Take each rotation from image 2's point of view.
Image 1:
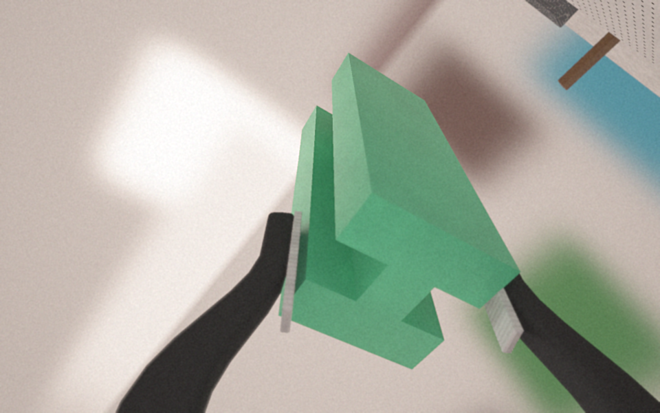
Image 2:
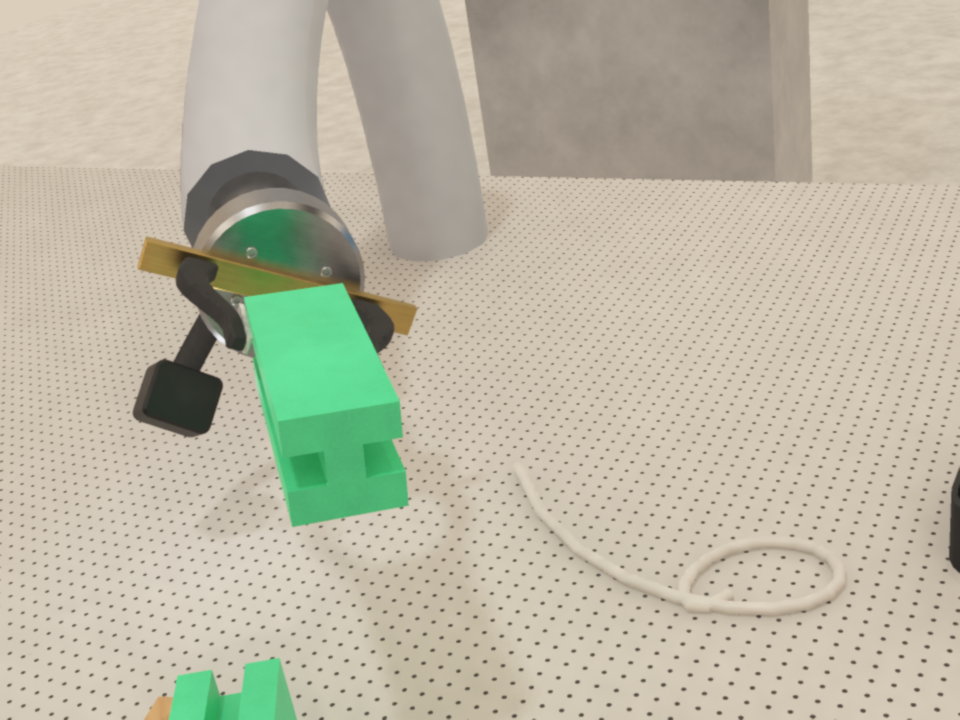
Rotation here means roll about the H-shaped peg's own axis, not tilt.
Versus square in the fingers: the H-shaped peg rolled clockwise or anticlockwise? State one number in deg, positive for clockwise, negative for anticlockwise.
-24
